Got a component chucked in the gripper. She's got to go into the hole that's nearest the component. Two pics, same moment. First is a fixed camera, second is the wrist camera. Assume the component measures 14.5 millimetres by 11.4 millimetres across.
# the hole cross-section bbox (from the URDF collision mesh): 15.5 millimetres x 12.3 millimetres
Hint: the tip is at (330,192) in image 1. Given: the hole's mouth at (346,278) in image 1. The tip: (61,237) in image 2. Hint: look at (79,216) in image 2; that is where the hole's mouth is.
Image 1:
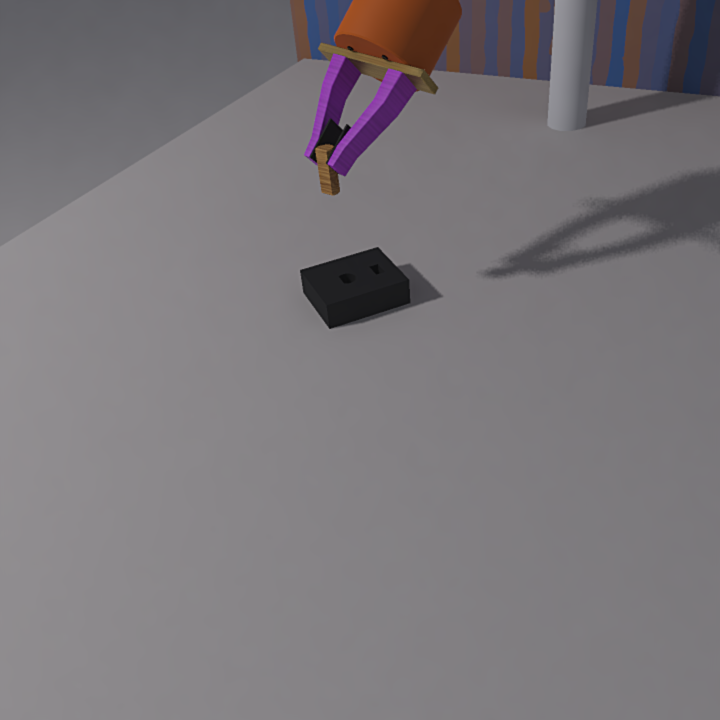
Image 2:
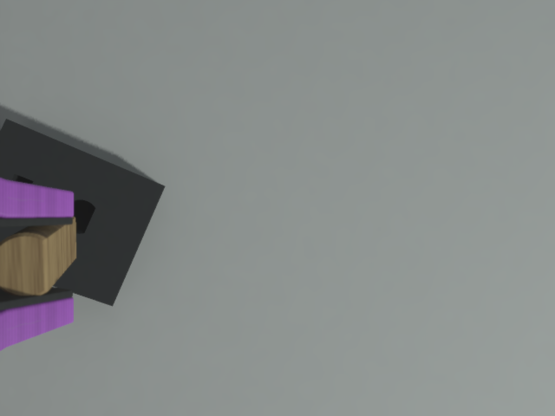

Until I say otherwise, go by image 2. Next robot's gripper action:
Swing the component's back end 2° right and 5° up in the image, pivoting on its tip. Roll it 23° clockwise, as seen from its back end. Shift the component 5 mm left and 2 mm up in the image. Then guide it straight in.
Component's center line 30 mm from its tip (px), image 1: (325,154)
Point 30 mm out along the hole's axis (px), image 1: (343,246)
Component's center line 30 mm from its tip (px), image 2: (32,260)
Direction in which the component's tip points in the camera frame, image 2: [-0.24, -0.11, 0.96]
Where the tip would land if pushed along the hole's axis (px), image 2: (91,220)
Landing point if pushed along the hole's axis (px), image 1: (340,280)
